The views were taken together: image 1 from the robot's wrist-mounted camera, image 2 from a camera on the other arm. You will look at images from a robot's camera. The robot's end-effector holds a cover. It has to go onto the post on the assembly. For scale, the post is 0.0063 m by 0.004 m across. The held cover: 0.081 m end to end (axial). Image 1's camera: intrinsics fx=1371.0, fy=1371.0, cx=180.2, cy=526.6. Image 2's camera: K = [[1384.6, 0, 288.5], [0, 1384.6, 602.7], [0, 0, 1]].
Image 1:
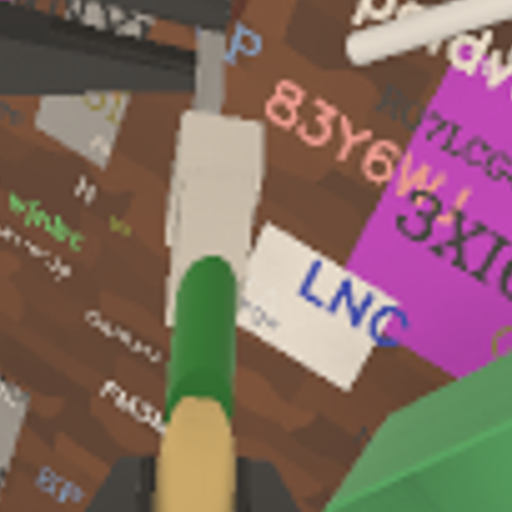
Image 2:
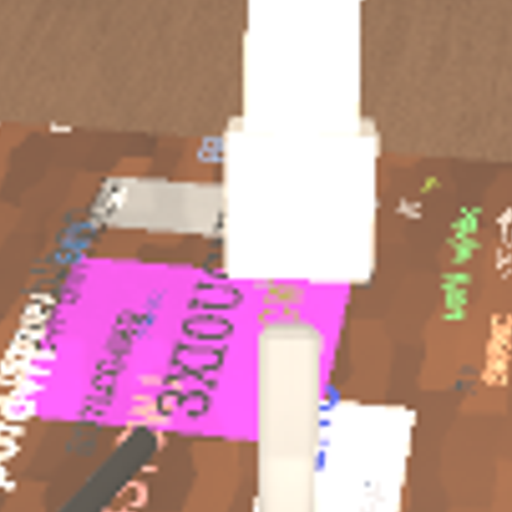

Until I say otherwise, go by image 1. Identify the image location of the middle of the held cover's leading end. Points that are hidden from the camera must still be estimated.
(215, 158)
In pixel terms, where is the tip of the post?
(206, 131)
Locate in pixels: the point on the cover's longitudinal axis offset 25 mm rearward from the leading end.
(208, 261)
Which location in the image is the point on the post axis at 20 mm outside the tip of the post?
(200, 209)
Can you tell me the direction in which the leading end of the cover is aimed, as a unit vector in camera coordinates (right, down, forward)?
[0.05, -0.73, 0.68]
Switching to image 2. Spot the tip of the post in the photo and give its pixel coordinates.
(290, 325)
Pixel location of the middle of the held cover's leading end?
(298, 266)
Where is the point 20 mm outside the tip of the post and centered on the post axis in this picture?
(293, 116)
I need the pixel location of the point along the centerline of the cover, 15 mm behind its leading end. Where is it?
(301, 108)
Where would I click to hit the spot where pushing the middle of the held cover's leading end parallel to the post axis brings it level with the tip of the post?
(297, 320)
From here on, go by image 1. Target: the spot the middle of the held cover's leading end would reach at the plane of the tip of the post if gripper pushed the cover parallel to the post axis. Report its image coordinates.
(217, 137)
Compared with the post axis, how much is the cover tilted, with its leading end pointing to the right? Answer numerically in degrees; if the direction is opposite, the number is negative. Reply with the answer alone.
0
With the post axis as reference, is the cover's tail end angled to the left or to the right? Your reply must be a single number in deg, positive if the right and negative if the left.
0
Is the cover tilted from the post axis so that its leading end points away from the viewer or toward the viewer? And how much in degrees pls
0°
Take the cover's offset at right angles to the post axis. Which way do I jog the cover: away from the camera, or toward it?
toward
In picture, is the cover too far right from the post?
Yes
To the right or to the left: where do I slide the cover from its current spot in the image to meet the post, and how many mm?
To the left, 1.7 mm
